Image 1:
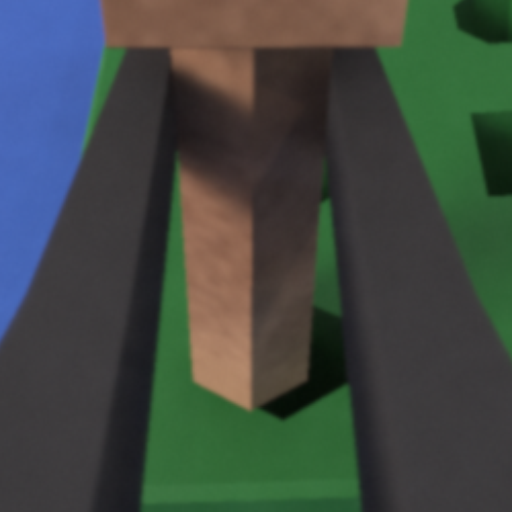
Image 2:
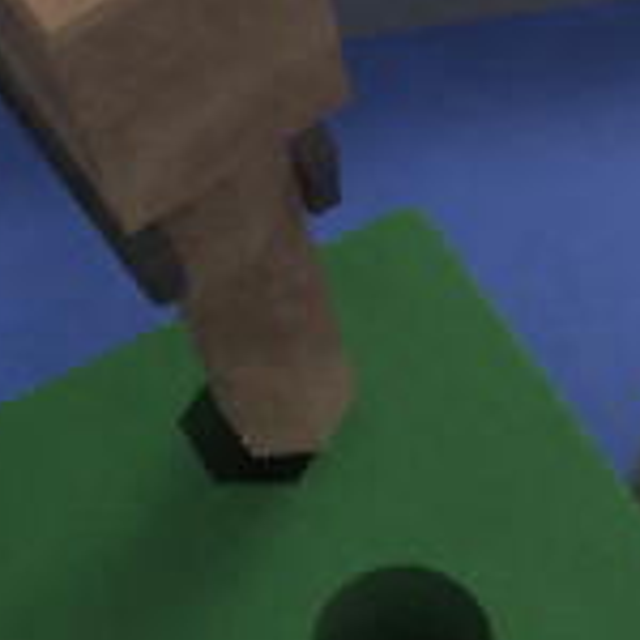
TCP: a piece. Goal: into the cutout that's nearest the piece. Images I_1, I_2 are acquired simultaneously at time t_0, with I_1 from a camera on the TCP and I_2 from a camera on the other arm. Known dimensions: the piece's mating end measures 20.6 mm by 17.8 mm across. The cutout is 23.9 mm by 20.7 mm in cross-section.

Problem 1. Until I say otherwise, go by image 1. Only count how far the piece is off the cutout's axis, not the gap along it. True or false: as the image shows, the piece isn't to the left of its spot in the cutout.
False

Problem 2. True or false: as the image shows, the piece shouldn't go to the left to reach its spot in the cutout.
True

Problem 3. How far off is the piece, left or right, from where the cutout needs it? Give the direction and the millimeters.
5 mm left

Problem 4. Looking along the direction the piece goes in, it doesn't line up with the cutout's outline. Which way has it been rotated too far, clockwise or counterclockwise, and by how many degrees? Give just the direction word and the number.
counterclockwise 2

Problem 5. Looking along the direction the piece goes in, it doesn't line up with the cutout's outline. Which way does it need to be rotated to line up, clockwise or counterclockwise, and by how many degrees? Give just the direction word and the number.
clockwise 2

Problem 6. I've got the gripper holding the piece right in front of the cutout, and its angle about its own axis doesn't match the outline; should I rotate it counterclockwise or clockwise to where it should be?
Rotate it 2° clockwise.

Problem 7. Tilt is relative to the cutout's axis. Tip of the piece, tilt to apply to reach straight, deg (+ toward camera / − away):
2°

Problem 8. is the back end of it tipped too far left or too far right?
right

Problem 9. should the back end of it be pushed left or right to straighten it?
left

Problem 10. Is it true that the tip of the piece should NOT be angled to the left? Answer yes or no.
yes
